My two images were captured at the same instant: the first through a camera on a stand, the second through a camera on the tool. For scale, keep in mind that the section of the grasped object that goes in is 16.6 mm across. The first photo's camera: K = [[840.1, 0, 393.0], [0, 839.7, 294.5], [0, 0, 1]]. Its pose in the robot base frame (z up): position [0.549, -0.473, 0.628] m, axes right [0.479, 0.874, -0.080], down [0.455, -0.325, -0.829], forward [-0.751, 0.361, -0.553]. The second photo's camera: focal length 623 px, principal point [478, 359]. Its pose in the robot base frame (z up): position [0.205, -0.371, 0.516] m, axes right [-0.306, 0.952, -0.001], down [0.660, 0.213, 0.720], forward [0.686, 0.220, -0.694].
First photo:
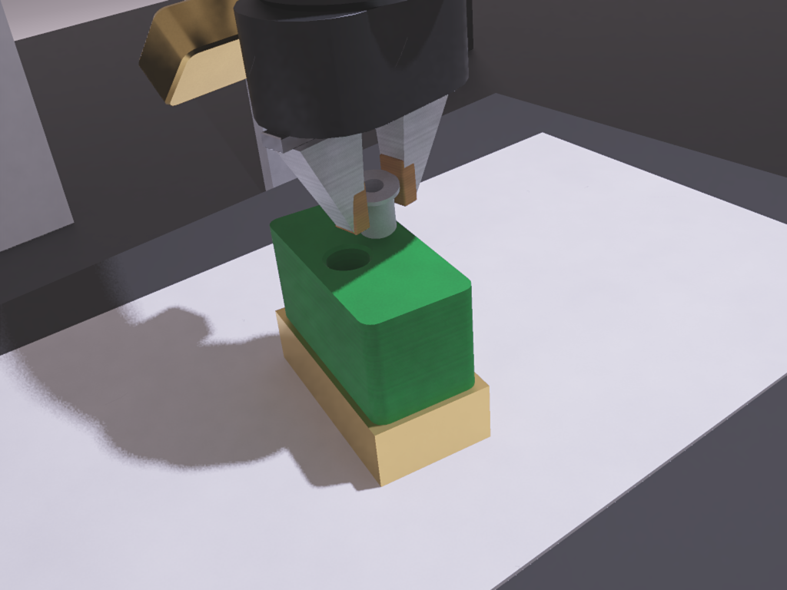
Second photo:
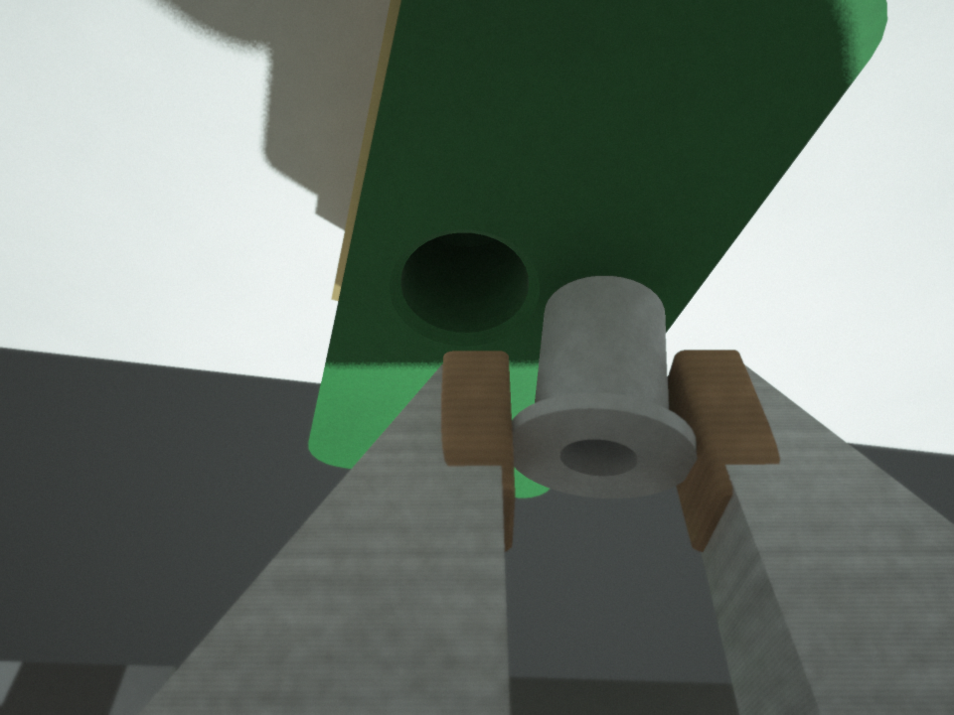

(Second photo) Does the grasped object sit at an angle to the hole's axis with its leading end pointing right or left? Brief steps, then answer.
Leading end at [603, 317]
20 mm back along its center line: [599, 441]
If it were straight, that would be at [626, 430]
The difference has a component of 27.0 px left
At about 8.43 px/mm, that's 27.0 / 8.43 = 3.2 mm
Its rear end leans asin(3.2 / 20) = 9° that way, so its leading end points right
Final answer: Right

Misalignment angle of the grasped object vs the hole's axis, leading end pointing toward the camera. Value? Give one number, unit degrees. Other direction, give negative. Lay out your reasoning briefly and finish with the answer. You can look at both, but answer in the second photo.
Leading end at [603, 317]
20 mm back along its center line: [599, 441]
If it were straight, that would be at [626, 430]
The difference has a component of 11.7 px away from the camera
At about 4.99 px/mm, that's 11.7 / 4.99 = 2.3 mm
Its rear end leans asin(2.3 / 20) = 7° that way, so its leading end points toward the camera
Final answer: 7

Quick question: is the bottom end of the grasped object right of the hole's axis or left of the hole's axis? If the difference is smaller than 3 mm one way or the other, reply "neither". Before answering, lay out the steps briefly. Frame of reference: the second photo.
Leading end at [603, 317], hole at [464, 292]
Gap along the axis ≈ 5.9 mm
Pushed straight in, it lands at [597, 290]
Its miss has a component of 132.9 px right
Scale that way ≈ 6.8 px/mm
Offset = 132.9 / 6.8 = 19.5 mm
Final answer: Right
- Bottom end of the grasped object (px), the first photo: [377, 226]
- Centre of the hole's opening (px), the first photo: [347, 256]
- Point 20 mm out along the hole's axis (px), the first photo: [342, 215]
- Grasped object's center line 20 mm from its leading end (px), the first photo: [373, 190]
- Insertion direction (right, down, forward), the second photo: [0.00, -0.72, 0.69]
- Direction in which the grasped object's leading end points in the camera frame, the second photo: [0.14, -0.80, 0.58]
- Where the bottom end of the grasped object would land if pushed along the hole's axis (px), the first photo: [378, 237]

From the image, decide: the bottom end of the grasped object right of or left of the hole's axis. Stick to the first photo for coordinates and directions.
Right

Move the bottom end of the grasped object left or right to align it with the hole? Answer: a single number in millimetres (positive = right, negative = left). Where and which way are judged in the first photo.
-14.4
